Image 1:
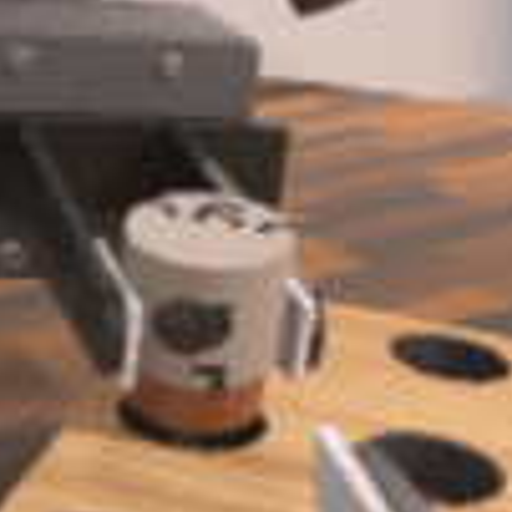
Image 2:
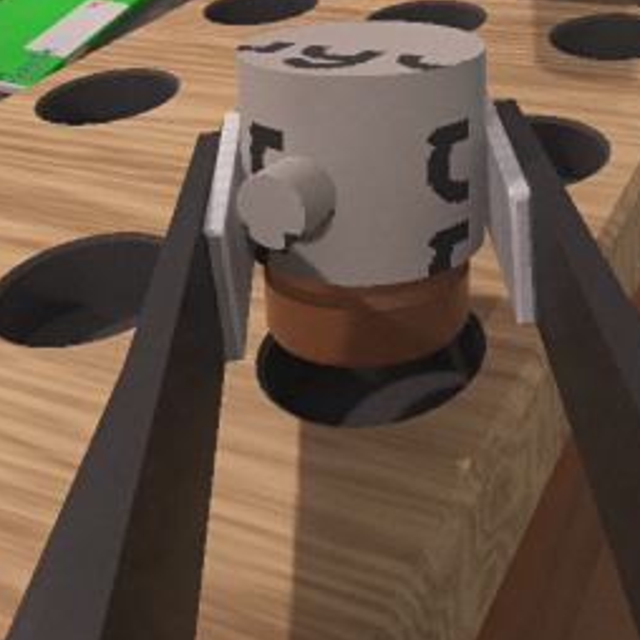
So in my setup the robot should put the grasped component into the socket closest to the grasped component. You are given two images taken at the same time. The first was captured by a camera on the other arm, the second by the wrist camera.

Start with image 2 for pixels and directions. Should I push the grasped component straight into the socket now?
Not yet. Tilt the grasped component's tail end 5° left and 8° closer to the camera, pivoting on its leading end. Then push it straight in.
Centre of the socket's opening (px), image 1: [192, 416]
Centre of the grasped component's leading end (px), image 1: [195, 397]
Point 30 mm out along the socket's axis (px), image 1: [212, 249]
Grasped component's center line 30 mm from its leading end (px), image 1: [209, 237]
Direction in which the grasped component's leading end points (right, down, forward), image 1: [-0.05, 0.83, 0.55]
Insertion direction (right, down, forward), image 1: [-0.09, 0.90, 0.42]
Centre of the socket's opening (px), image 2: [371, 348]
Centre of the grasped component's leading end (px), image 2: [368, 318]
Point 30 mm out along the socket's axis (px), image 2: [344, 107]
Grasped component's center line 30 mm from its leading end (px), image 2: [362, 59]
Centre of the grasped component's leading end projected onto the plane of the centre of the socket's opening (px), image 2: [371, 346]
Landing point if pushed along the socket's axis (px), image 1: [192, 417]
